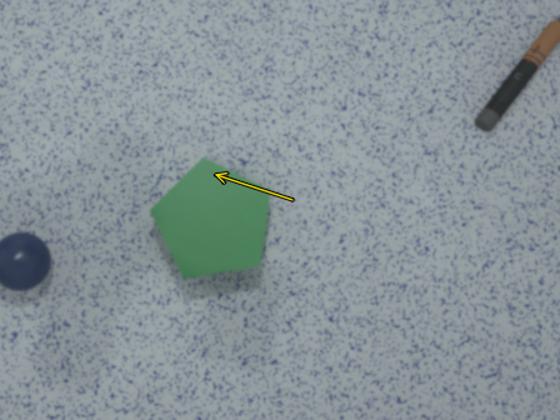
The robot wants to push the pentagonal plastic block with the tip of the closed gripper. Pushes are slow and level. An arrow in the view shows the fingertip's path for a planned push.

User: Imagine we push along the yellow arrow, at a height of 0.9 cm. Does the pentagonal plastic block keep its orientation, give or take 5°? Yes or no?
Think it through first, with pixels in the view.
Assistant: The push goes from (292, 199) to (216, 174).
In the view, it goes mostly left.
The center of mass is at (213, 222).
The push's line passes above the center of mass.
Pushing left, above the center of mass, turns it counterclockwise.
Answer: No
